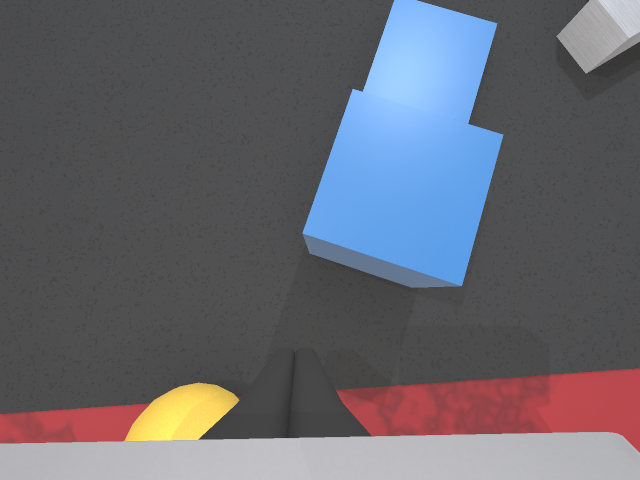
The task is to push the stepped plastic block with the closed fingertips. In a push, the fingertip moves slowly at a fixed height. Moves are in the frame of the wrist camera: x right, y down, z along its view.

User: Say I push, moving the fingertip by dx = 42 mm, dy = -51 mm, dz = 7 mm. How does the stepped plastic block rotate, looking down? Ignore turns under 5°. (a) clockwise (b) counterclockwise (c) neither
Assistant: b

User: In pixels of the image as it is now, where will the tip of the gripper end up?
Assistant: [411, 215]
